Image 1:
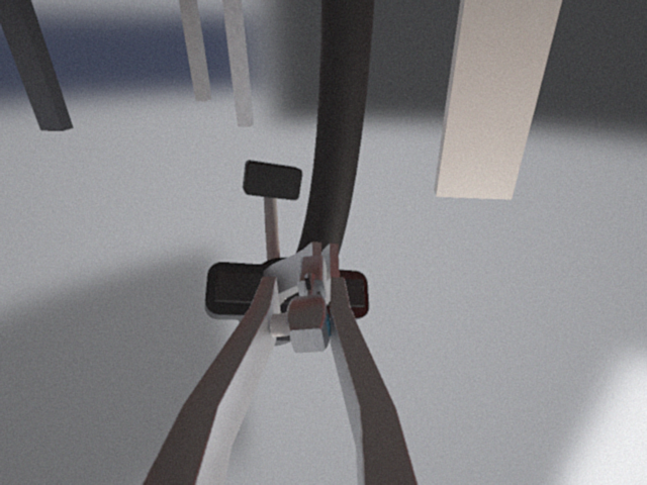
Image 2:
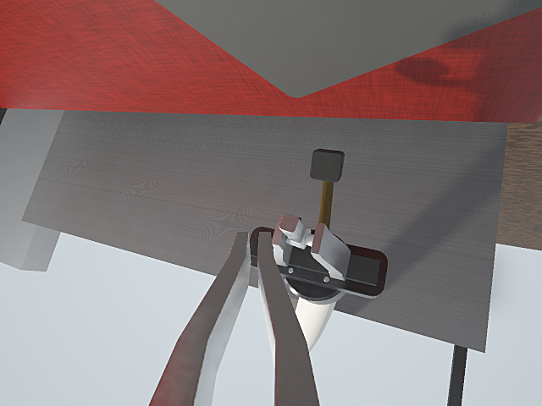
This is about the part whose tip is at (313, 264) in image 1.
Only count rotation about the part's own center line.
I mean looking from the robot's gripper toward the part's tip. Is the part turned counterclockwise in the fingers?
yes

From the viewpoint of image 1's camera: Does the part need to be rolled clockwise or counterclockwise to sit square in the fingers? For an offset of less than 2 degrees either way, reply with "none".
clockwise

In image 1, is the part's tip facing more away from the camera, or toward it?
away

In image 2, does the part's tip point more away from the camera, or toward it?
toward

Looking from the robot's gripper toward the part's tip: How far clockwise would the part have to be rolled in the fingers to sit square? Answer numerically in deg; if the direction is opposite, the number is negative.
7
